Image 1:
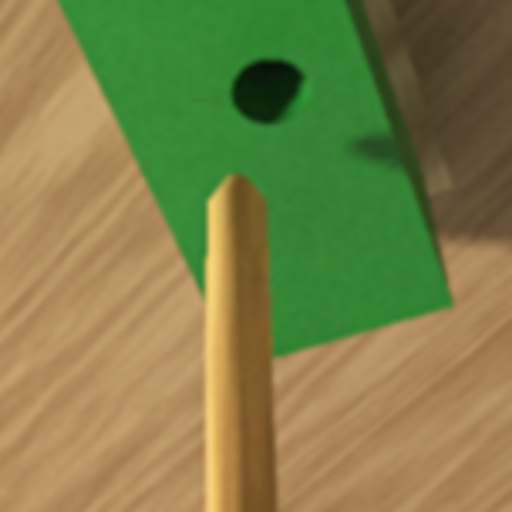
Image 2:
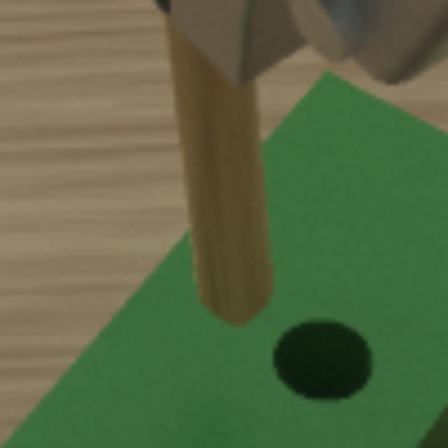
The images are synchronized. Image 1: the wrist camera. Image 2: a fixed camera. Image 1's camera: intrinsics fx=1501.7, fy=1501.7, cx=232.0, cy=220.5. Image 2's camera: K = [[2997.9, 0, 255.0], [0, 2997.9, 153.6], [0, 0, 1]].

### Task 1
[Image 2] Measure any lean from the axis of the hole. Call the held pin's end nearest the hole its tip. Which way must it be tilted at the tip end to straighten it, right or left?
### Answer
left
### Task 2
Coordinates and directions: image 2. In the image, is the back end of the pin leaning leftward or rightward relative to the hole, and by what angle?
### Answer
Leftward, 6.2°
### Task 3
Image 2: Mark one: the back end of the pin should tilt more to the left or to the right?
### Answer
right
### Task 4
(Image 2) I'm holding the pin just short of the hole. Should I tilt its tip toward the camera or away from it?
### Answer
Toward the camera.
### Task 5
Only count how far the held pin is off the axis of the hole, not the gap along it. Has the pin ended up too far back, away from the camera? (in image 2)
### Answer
No
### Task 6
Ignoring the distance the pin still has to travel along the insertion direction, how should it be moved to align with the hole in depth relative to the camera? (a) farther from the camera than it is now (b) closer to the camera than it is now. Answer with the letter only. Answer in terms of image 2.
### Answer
a
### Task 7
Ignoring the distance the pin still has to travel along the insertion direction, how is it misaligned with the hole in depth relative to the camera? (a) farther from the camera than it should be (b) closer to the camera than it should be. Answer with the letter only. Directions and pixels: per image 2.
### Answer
b
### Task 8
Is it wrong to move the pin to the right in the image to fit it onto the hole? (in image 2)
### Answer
No
